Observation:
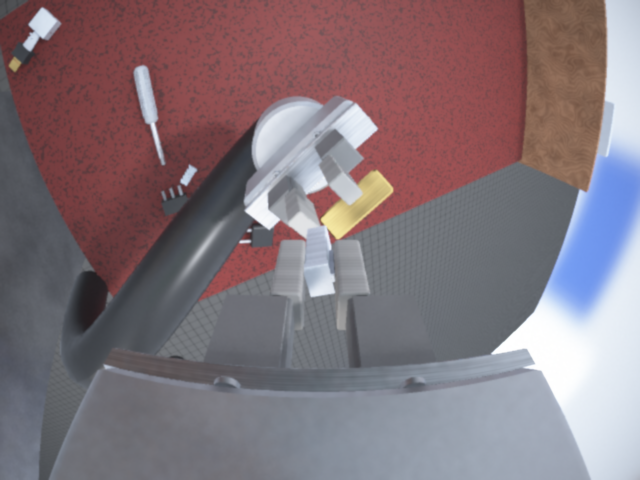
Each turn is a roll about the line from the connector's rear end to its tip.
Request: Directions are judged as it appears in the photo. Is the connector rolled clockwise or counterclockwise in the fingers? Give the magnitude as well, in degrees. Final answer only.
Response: 12° counterclockwise

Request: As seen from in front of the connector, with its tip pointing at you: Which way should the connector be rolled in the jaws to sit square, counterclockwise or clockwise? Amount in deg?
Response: 12° counterclockwise

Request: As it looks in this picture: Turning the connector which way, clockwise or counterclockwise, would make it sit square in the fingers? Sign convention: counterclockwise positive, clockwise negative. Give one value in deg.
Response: -12

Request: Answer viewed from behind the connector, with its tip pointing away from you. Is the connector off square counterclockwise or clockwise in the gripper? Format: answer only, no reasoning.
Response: counterclockwise
